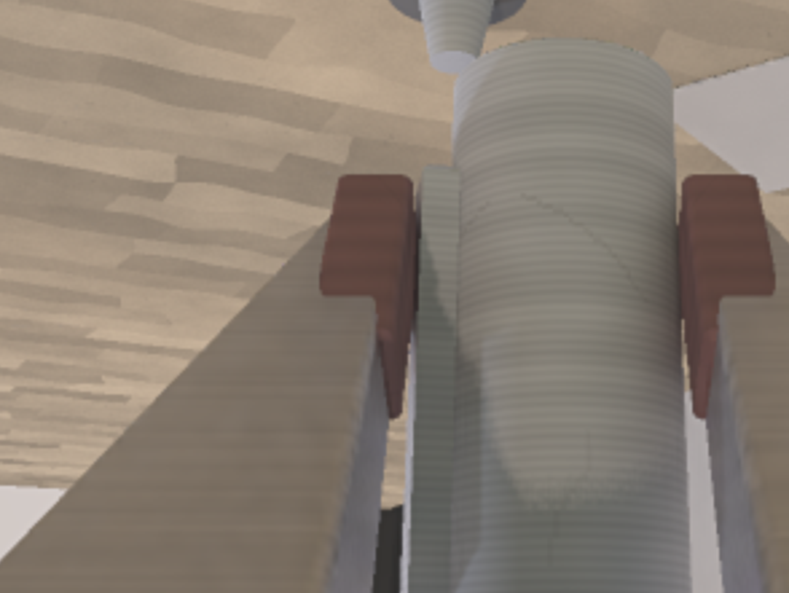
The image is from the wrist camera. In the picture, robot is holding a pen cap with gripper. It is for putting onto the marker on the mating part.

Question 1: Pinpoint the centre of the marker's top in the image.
(454, 62)
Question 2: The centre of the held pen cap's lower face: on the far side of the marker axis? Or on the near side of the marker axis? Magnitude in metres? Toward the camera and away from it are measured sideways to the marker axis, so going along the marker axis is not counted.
Far side, 0.0024 m
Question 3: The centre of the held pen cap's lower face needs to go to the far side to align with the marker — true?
No
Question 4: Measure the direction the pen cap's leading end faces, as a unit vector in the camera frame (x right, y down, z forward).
[0.00, -0.94, 0.34]
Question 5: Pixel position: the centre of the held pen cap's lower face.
(563, 89)
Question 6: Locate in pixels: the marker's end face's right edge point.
(478, 63)
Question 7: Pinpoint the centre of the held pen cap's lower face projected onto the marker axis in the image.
(454, 71)
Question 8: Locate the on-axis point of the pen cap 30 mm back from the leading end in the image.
(565, 504)
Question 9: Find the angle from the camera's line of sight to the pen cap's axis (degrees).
63 degrees
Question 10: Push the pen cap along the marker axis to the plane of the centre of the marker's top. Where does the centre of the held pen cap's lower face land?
(563, 80)
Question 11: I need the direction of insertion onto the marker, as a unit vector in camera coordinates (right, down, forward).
[0.00, -0.94, 0.34]
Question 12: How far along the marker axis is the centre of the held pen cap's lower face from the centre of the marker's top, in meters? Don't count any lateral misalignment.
0.0007 m
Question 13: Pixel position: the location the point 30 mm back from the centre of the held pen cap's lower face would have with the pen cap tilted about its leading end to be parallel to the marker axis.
(565, 504)
